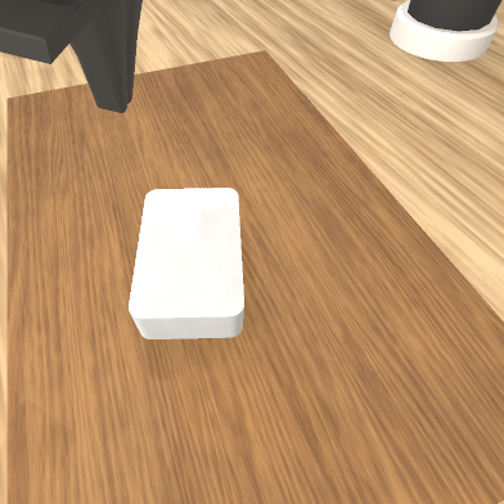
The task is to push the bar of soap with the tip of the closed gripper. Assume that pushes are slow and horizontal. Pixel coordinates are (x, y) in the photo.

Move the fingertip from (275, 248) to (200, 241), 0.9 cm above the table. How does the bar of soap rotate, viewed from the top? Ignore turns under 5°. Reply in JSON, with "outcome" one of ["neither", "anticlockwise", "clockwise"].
{"outcome": "anticlockwise"}
